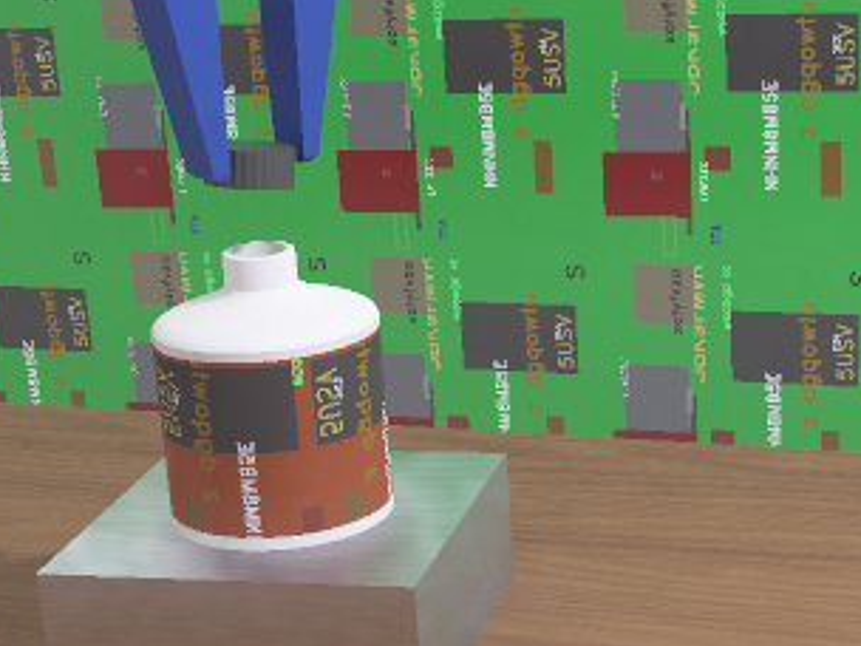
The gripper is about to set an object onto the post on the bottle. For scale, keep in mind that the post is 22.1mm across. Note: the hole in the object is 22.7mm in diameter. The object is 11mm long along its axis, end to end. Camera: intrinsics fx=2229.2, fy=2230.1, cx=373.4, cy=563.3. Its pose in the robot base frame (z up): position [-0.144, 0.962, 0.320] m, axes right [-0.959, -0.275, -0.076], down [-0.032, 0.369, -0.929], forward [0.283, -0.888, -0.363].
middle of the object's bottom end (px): (249, 183)
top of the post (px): (258, 250)
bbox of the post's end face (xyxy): [223, 241, 293, 258]
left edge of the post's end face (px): (223, 253)
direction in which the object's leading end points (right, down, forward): [-0.03, 0.95, 0.30]
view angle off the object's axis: 82 degrees
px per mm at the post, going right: 3.3
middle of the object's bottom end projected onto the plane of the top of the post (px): (255, 249)
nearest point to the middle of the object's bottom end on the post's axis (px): (251, 183)
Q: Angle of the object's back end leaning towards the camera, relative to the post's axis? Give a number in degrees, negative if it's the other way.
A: -3
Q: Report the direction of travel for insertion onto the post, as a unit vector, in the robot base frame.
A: [0.00, 0.00, -1.00]
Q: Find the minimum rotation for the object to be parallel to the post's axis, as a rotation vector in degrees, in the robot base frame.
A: [-5, 5, 0]
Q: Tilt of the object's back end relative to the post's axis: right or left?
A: right
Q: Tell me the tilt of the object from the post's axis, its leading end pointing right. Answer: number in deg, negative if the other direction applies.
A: -6
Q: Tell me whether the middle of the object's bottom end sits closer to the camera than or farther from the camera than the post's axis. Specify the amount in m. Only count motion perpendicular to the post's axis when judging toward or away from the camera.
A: Can't tell exactly from this view: somewhere between 0.005 m closer and 0.011 m farther. A closer look or another angle would help.
